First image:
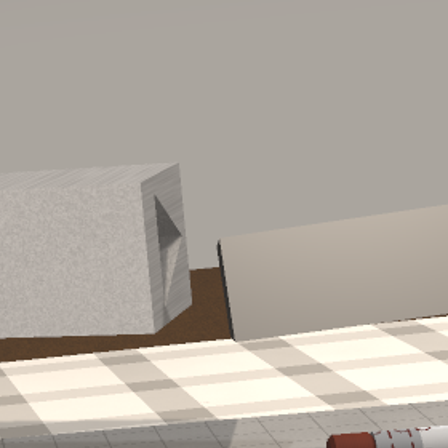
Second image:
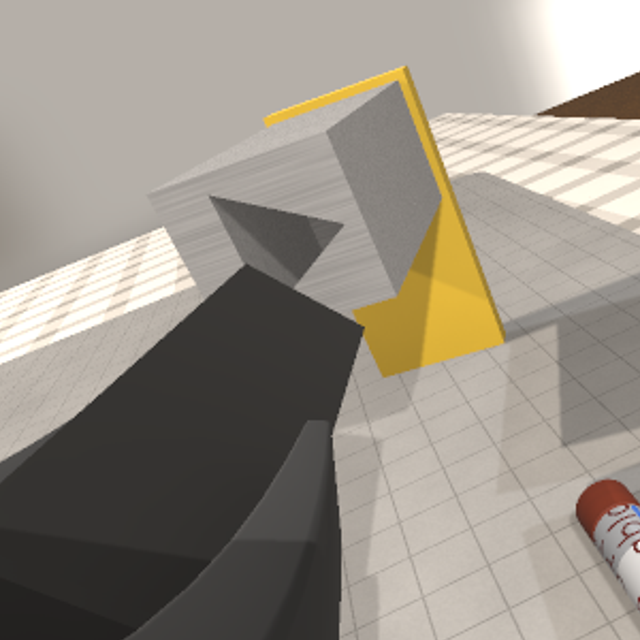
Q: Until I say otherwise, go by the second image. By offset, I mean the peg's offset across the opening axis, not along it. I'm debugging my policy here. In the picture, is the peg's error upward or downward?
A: Downward
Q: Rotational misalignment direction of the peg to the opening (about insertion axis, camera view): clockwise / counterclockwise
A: clockwise
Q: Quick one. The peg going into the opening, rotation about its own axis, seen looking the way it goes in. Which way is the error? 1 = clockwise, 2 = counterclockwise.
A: 1
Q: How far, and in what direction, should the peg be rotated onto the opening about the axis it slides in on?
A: 20 degrees counterclockwise
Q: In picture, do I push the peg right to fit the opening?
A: No
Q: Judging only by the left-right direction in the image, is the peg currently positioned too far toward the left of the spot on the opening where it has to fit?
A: No
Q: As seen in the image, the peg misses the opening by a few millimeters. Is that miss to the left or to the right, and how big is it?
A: To the right, 4.9 mm
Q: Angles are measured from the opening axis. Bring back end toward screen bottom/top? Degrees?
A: Toward screen bottom, 7°
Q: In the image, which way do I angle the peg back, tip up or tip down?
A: Tip up
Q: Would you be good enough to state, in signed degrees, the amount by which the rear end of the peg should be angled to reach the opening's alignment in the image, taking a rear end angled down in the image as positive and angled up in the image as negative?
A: +7°
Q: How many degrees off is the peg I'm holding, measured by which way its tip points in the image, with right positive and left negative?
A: -8°
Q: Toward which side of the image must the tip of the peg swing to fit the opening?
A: Right
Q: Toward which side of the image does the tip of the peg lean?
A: Left
